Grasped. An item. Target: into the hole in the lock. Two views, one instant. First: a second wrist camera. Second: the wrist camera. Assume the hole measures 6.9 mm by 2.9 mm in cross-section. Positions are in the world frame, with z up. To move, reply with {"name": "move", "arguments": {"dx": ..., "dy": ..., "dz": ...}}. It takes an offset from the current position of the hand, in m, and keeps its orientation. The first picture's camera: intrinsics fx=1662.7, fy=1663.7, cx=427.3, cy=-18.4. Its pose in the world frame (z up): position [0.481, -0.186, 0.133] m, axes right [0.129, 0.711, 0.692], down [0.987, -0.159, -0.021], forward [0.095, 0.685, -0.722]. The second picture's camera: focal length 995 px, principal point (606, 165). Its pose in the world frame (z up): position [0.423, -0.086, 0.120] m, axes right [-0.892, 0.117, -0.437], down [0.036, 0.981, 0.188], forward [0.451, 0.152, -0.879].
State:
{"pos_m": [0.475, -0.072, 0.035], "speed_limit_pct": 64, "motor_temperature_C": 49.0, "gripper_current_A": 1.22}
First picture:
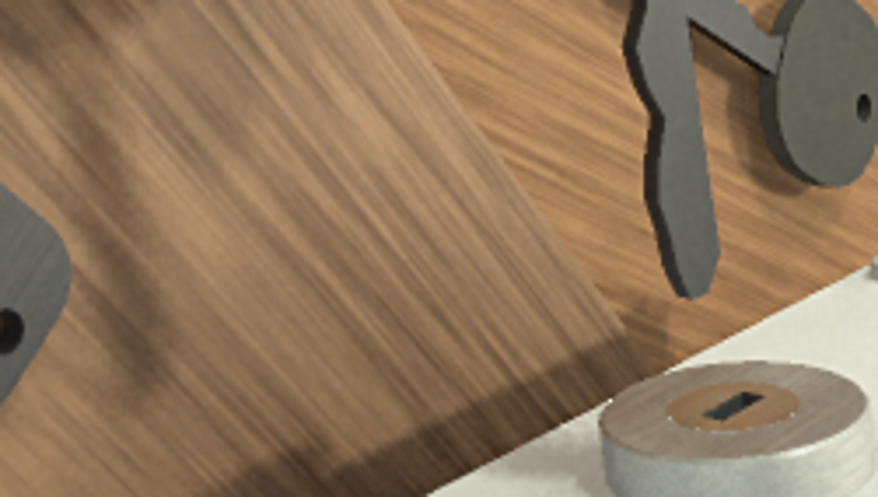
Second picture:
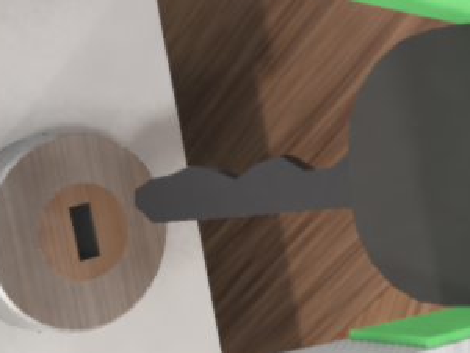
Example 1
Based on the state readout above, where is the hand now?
[0.475, -0.072, 0.035]

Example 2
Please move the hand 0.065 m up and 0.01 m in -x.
{"name": "move", "arguments": {"dx": -0.010, "dy": 0.000, "dz": 0.065}}

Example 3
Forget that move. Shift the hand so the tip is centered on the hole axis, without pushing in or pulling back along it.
{"name": "move", "arguments": {"dx": 0.000, "dy": 0.004, "dz": 0.000}}
